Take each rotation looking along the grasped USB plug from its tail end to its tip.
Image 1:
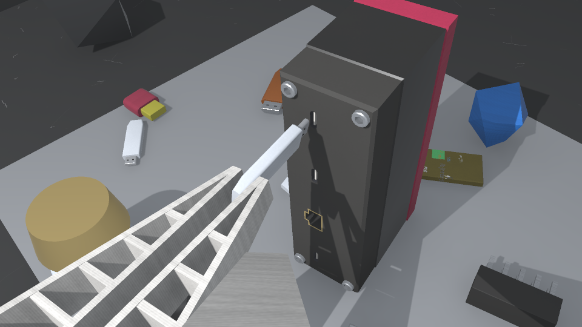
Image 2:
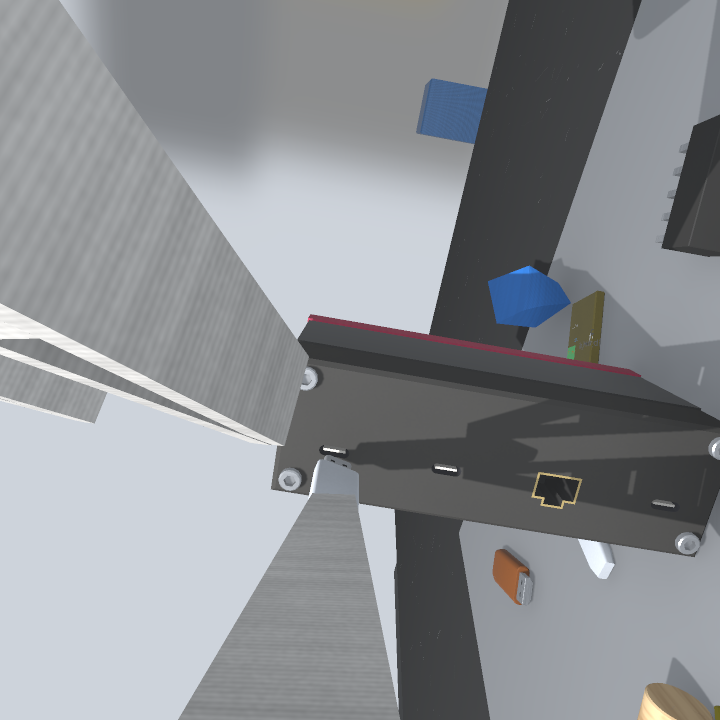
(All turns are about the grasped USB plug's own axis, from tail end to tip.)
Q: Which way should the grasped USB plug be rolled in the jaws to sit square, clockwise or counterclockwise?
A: Counterclockwise
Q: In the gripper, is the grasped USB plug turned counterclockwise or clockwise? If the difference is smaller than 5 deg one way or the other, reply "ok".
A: Clockwise
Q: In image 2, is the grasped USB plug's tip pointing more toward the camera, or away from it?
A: Away
